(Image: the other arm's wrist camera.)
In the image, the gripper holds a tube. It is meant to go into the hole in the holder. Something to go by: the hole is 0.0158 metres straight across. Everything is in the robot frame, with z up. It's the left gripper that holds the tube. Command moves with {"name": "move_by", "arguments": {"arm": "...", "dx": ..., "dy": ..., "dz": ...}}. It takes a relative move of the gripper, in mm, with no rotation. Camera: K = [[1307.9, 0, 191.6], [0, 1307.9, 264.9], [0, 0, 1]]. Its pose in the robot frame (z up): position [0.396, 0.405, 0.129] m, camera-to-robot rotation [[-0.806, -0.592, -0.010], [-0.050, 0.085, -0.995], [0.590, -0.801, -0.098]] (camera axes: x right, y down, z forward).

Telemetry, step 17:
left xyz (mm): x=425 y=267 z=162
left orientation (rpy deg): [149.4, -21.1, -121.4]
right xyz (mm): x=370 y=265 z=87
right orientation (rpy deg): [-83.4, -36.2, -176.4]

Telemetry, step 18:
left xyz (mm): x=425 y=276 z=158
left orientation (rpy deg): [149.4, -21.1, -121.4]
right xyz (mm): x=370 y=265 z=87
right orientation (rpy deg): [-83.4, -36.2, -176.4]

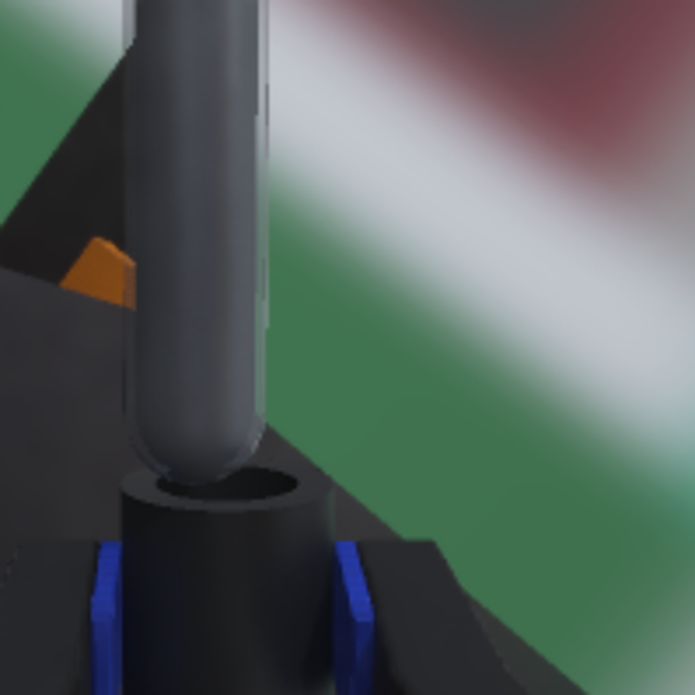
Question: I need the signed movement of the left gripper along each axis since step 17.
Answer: x=0 y=9 z=-4
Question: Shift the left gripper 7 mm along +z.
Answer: {"name": "move_by", "arguments": {"arm": "left", "dx": 0, "dy": 0, "dz": 7}}
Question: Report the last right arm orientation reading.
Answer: [-83.4, -36.2, -176.4]
